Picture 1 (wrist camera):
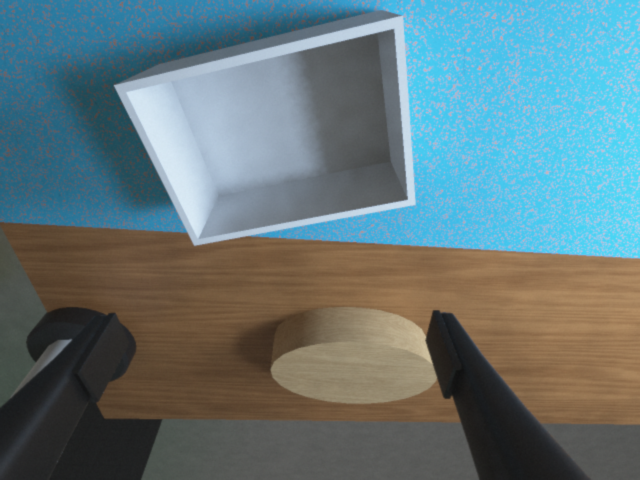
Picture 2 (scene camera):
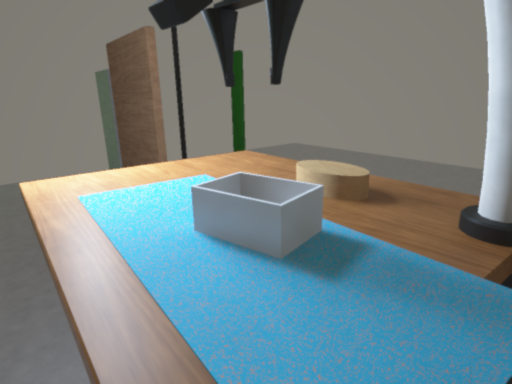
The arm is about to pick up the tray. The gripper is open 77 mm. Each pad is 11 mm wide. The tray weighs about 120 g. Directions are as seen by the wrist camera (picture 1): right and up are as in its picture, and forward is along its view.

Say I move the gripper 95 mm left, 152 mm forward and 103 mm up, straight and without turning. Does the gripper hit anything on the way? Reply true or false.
true
